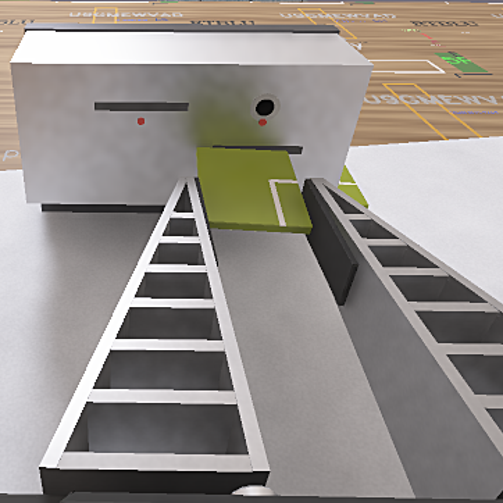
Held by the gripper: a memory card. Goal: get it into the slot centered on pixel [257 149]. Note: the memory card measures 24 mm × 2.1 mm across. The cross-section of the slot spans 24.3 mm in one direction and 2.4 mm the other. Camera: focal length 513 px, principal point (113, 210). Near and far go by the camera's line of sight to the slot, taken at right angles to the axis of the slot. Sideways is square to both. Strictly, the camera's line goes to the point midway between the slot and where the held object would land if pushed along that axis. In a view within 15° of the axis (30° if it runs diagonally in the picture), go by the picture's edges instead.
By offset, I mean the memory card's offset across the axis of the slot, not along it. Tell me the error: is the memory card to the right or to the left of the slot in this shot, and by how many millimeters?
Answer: To the left, 4 millimeters

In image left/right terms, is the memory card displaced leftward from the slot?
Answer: Yes

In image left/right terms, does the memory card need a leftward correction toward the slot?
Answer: No

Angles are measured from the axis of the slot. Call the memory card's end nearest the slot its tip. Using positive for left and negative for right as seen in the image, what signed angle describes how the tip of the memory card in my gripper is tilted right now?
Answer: -5°

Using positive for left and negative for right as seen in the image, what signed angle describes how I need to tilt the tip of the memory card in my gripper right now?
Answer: 5°

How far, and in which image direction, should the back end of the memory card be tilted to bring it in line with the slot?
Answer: 5° to the right
